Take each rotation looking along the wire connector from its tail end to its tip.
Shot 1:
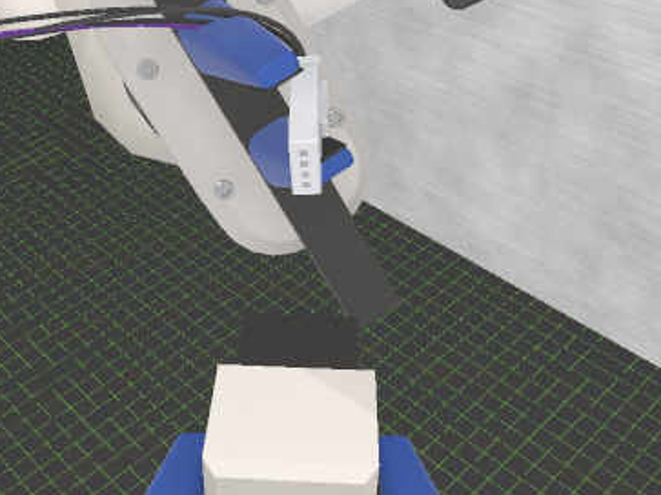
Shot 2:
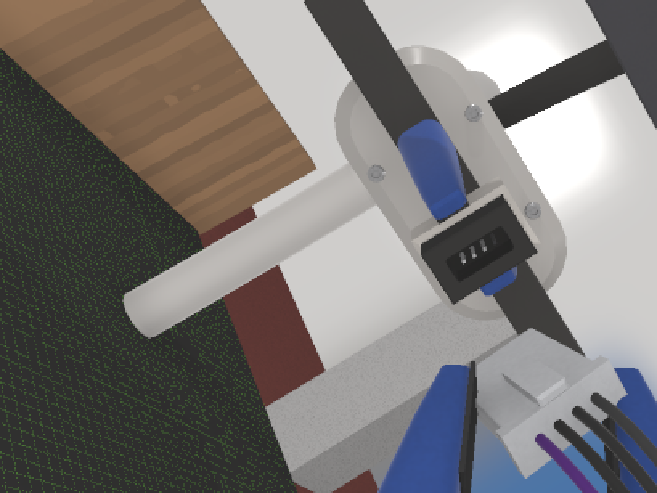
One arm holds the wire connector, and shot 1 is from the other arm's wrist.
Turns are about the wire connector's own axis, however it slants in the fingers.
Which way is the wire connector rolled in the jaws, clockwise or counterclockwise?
Counterclockwise

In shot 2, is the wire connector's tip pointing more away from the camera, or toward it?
Away

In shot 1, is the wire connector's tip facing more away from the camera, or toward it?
Toward
